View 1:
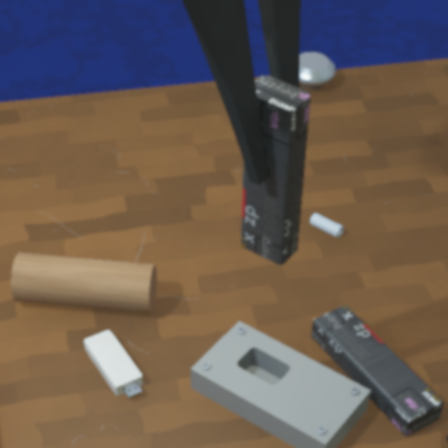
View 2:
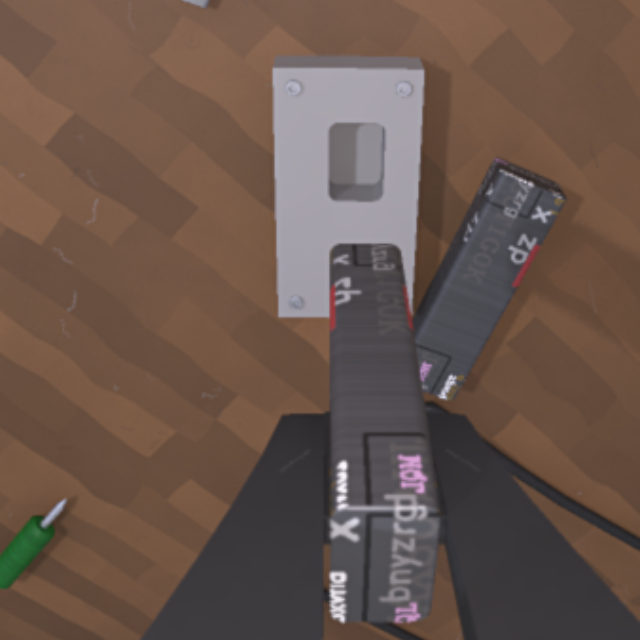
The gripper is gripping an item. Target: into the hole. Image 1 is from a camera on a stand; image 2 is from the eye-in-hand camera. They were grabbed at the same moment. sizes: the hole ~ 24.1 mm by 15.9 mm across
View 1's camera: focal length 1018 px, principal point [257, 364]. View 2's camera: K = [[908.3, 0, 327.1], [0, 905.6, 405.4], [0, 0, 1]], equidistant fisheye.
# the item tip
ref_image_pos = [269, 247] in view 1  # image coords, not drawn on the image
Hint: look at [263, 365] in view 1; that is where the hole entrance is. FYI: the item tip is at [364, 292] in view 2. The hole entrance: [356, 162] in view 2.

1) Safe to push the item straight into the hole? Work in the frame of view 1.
Yes. It's lined up and straight, so slide it straight in.
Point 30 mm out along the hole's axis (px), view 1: [266, 323]
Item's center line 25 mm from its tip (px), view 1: [271, 202]
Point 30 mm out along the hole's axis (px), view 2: [359, 203]
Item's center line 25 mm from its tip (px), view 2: [369, 357]
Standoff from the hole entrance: 79 mm
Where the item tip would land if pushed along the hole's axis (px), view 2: [354, 161]
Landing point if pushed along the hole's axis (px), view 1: [262, 366]
